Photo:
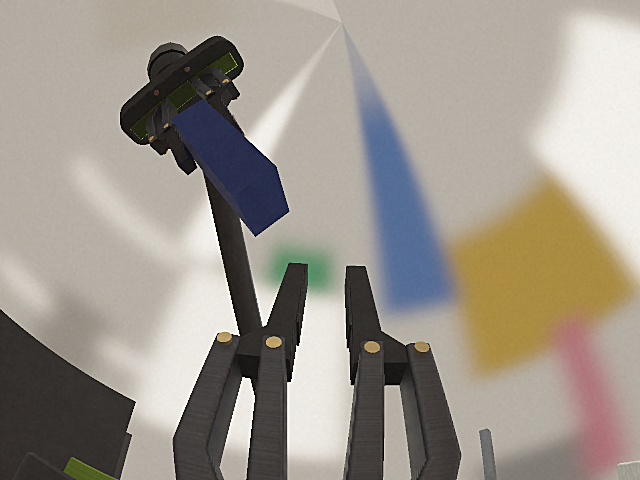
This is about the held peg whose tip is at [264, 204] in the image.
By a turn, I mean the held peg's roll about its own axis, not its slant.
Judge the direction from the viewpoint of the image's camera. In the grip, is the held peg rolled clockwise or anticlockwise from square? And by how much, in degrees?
11° clockwise
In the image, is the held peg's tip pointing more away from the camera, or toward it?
Toward
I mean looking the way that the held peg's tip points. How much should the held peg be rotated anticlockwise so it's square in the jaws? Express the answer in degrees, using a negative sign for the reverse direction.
-11
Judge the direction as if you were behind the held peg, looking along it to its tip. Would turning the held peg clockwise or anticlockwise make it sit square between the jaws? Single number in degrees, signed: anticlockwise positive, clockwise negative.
-11
